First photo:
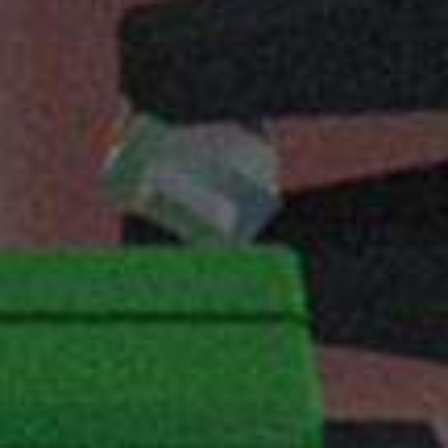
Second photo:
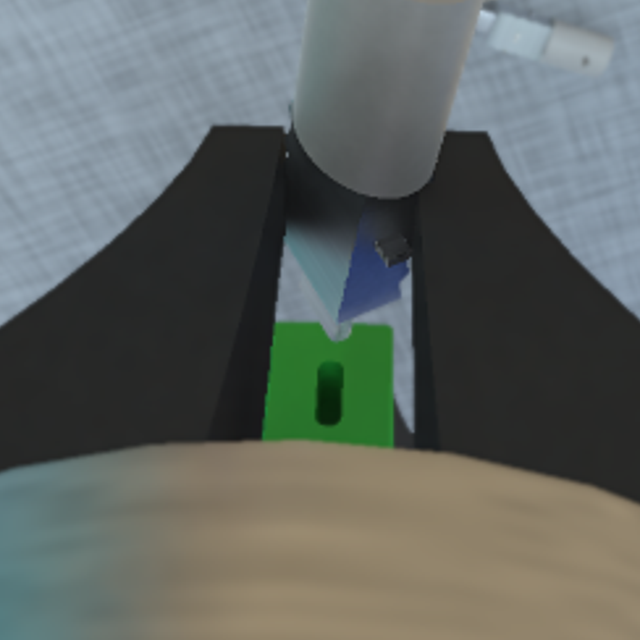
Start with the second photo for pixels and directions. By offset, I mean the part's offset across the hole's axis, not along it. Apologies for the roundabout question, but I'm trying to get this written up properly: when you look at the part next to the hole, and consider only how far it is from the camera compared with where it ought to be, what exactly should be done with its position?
Move it farther from the camera
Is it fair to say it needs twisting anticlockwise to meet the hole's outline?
No
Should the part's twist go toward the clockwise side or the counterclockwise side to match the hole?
clockwise
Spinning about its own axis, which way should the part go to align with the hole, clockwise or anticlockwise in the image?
It should go clockwise.
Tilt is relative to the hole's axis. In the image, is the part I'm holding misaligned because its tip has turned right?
No
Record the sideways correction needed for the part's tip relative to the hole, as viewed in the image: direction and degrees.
Right, 7°
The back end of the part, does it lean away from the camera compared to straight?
No
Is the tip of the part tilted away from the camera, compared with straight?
Yes
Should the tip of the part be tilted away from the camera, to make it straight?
No
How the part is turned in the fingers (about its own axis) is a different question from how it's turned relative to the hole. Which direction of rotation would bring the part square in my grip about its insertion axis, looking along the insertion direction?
Clockwise
